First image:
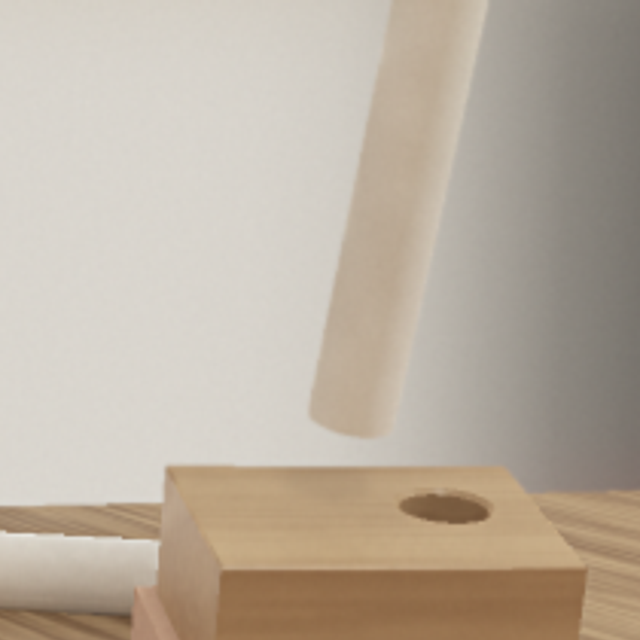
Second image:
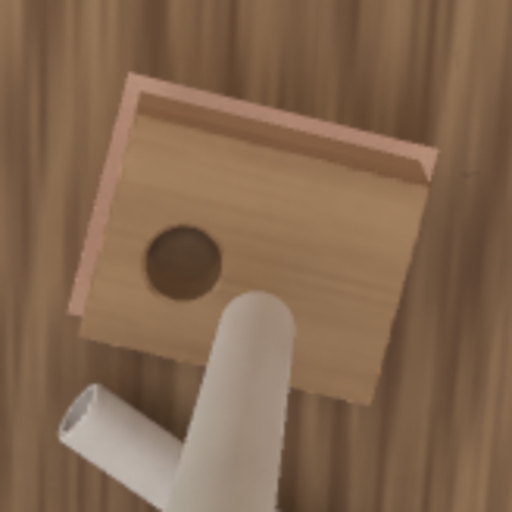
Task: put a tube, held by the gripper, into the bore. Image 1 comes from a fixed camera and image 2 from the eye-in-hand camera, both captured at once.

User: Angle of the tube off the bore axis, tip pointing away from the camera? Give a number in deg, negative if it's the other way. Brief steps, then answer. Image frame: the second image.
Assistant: If it were straight, the tube would be seen about 18° from end-on
It's seen about 12° from end-on
Its tail end leans 18 - 12 = 6° toward the camera, so its tip points away from the camera
Final answer: +6
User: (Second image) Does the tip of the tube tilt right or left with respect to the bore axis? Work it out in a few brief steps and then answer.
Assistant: Tip at (257, 329)
50 mm back along its center line: (238, 420)
If it were straight, that would be at (266, 468)
The difference has a component of 27.1 px left
At about 8.96 px/mm, that's 27.1 / 8.96 = 3.0 mm
Its tail end leans asin(3.0 / 50) = 3° that way, so its tip points right
Final answer: Right
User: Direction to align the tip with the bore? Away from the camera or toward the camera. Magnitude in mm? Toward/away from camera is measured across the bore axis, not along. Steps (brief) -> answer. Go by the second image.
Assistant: The second image: tip at (257, 329), bore at (183, 265)
The first image: tip at (350, 419), bore at (444, 505)
Let g be the gap along the axis, d the offset away from the second image's camera, and s the offset to the right in the second image
s ≈ 9.9 mm
In the second image it looks 8.1 mm out along the axis: 0.28 g + 0.96 d - 0.06 s = 8.1
In the first image it looks 8.6 mm out along the axis: 0.94 g + 0.29 d - 0.18 s = 8.6
Solving: g = 9.1 mm, d = 6.4 mm
Final answer: Toward, 6.4 mm
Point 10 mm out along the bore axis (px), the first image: (453, 423)
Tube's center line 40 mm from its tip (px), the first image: (421, 86)
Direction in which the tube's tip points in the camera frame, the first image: [-0.20, 0.87, 0.46]
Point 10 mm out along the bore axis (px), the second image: (182, 286)
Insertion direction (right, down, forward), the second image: [-0.04, -0.15, 0.99]
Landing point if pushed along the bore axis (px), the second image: (255, 308)
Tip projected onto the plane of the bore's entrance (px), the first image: (343, 494)
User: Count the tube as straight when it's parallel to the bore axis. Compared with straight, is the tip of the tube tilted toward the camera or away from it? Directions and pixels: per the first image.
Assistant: The tip is tilted 4° away from the camera.
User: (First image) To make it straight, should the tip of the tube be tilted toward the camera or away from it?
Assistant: The tip should be tilted 4° toward the camera.
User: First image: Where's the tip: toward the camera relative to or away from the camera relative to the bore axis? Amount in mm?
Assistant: Away, 0.3 mm
